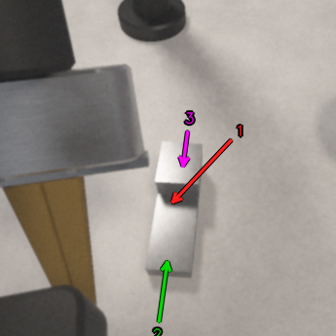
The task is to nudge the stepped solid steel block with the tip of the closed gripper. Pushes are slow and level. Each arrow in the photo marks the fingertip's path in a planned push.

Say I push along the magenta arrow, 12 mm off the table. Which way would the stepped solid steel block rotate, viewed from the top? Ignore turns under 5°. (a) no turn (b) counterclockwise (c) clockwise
a
